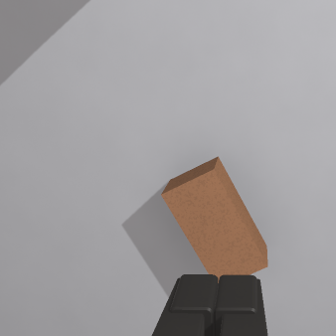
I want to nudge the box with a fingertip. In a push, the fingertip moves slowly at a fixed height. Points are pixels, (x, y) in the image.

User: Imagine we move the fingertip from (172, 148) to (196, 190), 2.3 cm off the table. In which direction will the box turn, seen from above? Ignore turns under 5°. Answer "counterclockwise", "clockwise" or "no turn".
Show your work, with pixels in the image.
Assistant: In the image, it goes mostly down.
The center of mass is at (217, 222).
The push's line passes through the center of mass.
Pushing down, through the center of mass, slides it with almost no turn.
Answer: no turn
